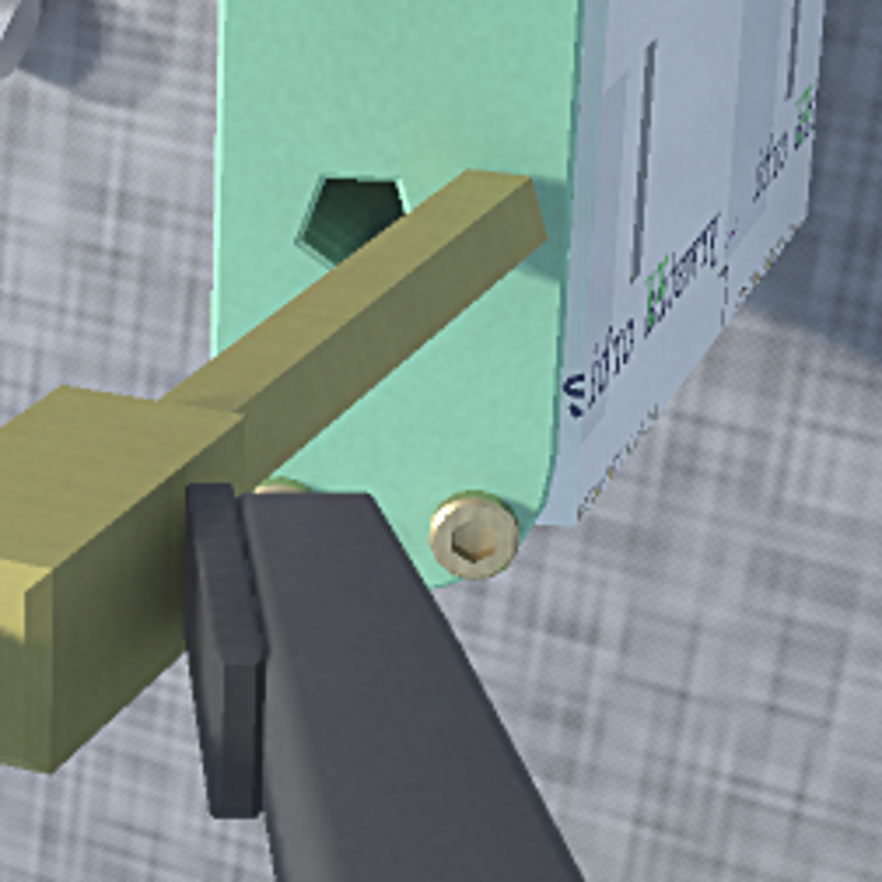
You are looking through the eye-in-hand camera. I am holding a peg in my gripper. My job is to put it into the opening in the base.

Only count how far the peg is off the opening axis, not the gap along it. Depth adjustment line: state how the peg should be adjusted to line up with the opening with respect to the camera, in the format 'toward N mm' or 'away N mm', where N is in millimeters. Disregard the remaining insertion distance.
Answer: away 3.1 mm
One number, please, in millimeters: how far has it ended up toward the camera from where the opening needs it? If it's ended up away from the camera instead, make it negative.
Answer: +3.1 mm
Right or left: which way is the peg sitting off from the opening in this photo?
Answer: right
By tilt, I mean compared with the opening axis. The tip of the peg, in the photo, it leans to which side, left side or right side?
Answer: right
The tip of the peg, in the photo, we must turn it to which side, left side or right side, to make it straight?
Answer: left
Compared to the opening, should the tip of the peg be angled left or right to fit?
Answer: Left.
